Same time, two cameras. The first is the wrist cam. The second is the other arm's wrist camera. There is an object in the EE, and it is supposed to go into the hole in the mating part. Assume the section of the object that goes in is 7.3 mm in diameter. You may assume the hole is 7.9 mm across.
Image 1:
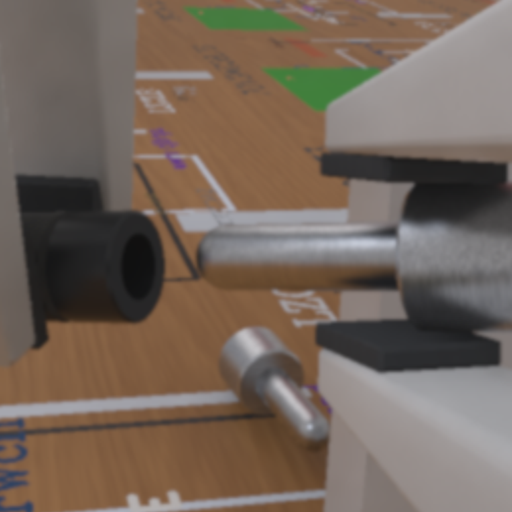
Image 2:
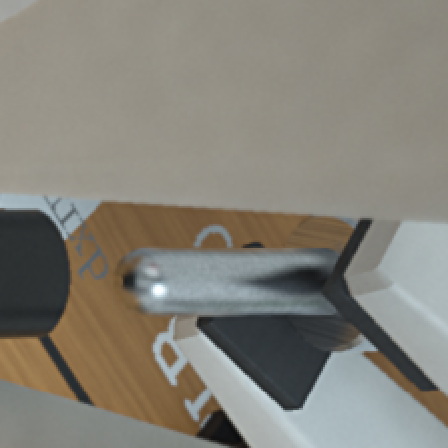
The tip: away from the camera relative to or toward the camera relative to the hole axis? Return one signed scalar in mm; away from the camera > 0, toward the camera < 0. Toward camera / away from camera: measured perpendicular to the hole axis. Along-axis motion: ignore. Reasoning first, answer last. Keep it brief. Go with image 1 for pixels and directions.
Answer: Image 1: tip at [199, 257], hole at [138, 266]
Image 2: tip at [119, 281], hole at [36, 273]
Let g be the gap along the axis, d the offset away from image 1's camera, and s the offset downward in image 1
s ≈ -1.0 mm
In image 1 it looks 6.8 mm out along the axis: 0.86 g + 0.51 d = 6.8
In image 2 it looks 1.0 mm across the axis (down is positive): -0.95 d + 0.3 s = 1.0
Solving: g = 8.7 mm, d = -1.4 mm
So: -1.4
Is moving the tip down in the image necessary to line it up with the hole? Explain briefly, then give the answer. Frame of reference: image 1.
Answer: Tip at [199, 257], hole at [138, 266]
Gap along the axis ≈ 8.7 mm
Pushed straight in, it lands at [133, 258]
Its miss has a component of 8.3 px up in the image
Scale that way ≈ 8.63 px/mm
Offset = 8.3 / 8.63 = 1.0 mm
So: yes
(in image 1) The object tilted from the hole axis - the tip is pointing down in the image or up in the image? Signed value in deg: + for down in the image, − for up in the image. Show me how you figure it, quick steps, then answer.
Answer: Tip at [199, 257]
30 mm back along its center line: [462, 255]
If it were straight, that would be at [462, 255]
The difference has a component of 0.2 px down in the image
At about 9.9 px/mm, that's 0.2 / 9.9 = 0.0 mm
Its tail end leans asin(0.0 / 30) = 0° that way
So: 0
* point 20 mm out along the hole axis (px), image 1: [297, 265]
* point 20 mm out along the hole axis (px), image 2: [204, 271]
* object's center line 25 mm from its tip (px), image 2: [322, 281]
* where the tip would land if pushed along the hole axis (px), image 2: [43, 282]
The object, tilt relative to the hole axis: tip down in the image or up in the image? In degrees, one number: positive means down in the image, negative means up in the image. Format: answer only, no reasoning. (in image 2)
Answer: 0
